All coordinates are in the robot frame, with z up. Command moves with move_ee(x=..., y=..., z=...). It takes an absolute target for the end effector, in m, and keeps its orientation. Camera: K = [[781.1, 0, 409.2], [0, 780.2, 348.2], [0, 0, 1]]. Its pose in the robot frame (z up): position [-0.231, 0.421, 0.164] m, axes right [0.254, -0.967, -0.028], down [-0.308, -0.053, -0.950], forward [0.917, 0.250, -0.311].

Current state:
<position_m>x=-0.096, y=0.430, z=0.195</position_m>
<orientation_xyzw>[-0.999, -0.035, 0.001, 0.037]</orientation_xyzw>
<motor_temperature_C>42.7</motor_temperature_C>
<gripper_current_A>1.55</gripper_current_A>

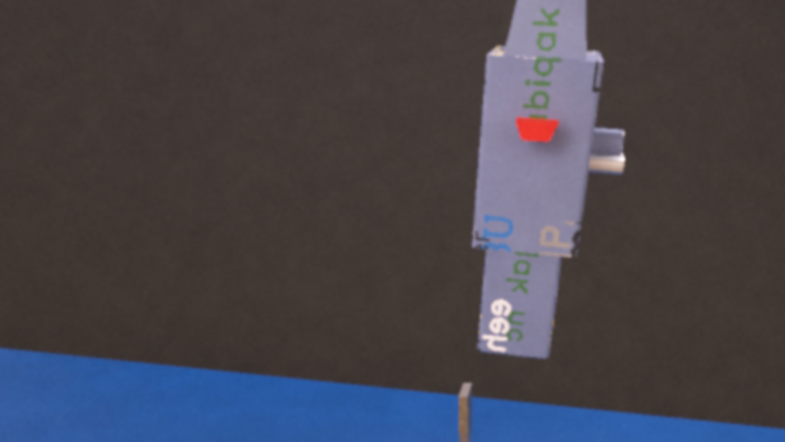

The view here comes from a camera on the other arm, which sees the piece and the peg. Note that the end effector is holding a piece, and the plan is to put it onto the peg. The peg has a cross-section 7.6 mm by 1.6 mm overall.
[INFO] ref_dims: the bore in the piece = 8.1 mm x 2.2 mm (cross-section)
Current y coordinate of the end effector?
0.430 m
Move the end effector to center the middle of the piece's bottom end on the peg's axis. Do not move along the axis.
move_ee(x=-0.099, y=0.439, z=0.195)
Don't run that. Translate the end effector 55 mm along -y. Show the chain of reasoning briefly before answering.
Now at x=-0.096, y=0.430, z=0.195
Move by x=0.000, y=-0.055, z=0.000
x: -0.096 + 0.000 = -0.096
y: 0.430 - 0.055 = 0.375
z: 0.195 + 0.000 = 0.195
Answer: move_ee(x=-0.096, y=0.375, z=0.195)
